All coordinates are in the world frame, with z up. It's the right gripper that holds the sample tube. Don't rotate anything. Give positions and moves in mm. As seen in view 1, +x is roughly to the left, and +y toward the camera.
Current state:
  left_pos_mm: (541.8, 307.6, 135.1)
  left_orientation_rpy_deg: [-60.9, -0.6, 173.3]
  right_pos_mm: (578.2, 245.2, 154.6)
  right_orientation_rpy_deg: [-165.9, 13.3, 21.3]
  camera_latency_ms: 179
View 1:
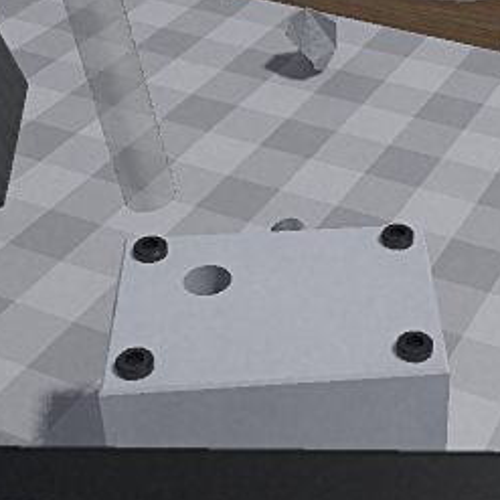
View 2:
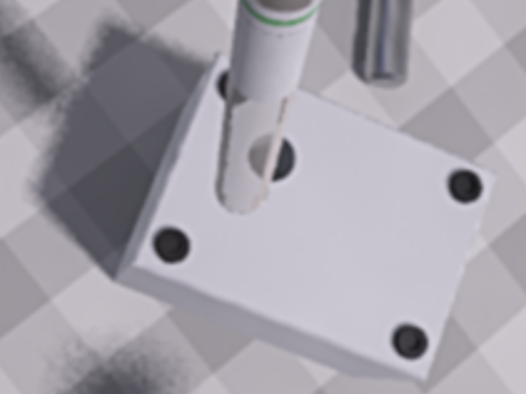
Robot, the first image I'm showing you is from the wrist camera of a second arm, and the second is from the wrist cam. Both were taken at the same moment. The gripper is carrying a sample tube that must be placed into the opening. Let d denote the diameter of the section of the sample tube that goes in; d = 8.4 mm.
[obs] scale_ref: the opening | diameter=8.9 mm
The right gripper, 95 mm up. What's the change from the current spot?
(0.0, 0.0, 95.0)
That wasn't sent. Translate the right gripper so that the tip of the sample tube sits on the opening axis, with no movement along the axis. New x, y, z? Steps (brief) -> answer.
Now at (578.2, 245.2, 154.6)
Move by (-6.2, -13.5, 0.0)
x: 578.2 - 6.2 = 572.0
y: 245.2 - 13.5 = 231.7
z: 154.6 + 0.0 = 154.6
Answer: (572.0, 231.7, 154.6)
